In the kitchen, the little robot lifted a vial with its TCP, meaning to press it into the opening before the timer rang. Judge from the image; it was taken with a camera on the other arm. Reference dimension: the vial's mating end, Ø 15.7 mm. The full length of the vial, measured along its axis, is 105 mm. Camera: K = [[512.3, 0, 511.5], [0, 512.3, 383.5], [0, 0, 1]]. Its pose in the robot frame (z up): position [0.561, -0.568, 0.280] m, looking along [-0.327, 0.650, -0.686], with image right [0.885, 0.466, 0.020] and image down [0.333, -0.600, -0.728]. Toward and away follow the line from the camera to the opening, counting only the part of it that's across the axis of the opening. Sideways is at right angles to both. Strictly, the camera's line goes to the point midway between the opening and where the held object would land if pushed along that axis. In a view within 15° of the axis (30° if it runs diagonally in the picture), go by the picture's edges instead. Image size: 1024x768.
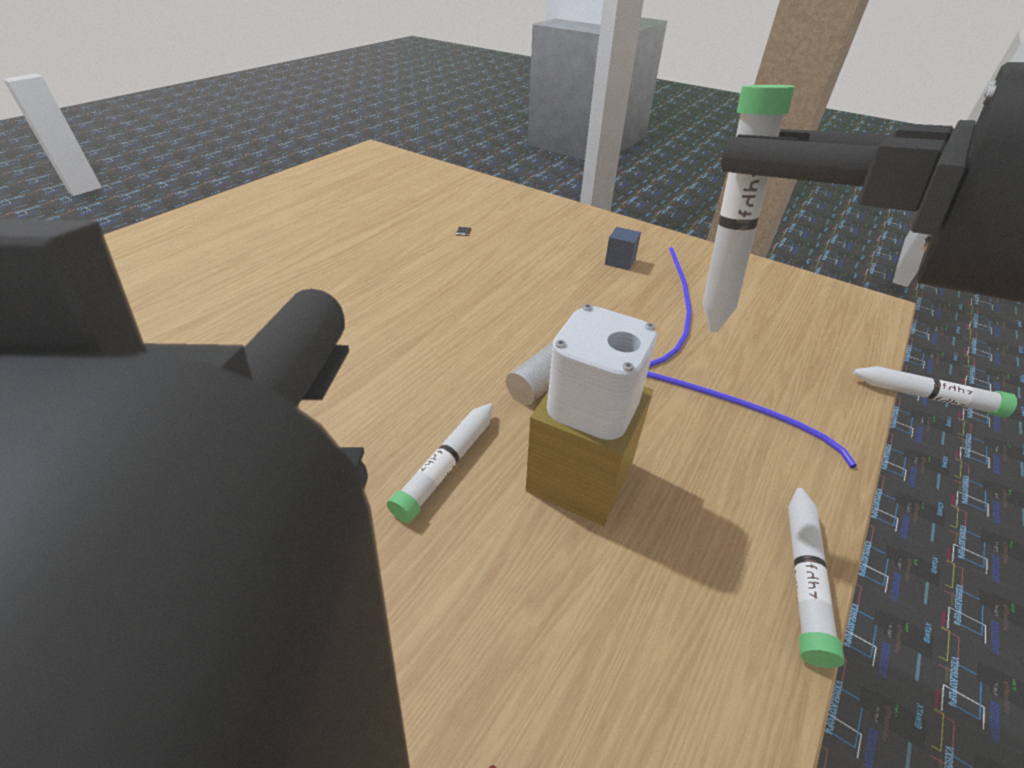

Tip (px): [713, 330]
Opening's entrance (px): [624, 341]
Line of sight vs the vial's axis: 65°
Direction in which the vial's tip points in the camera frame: [0.02, 0.84, 0.54]
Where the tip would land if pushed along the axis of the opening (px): [709, 342]
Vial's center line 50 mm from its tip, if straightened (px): [747, 237]
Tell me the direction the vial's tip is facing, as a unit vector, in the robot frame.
[0.12, -0.14, -0.98]
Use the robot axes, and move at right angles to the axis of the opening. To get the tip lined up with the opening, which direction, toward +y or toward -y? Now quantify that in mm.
-y, 21.0 mm
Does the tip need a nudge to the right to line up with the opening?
No
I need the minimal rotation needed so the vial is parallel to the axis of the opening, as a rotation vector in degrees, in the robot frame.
[8, 7, 0]
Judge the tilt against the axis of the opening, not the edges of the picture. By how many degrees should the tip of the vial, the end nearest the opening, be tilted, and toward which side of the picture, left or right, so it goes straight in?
6° to the left
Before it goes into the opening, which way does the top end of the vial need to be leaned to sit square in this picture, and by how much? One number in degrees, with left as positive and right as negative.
-6°
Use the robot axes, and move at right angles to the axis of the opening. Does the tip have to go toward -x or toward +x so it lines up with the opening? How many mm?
-x, 38.3 mm
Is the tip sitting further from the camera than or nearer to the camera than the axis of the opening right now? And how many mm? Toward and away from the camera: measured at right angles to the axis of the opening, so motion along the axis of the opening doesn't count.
Further, 17.0 mm
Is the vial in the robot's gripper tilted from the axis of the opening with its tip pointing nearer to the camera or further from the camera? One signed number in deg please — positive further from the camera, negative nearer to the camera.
-9
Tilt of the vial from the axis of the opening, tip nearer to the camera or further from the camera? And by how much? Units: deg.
Nearer, 9°
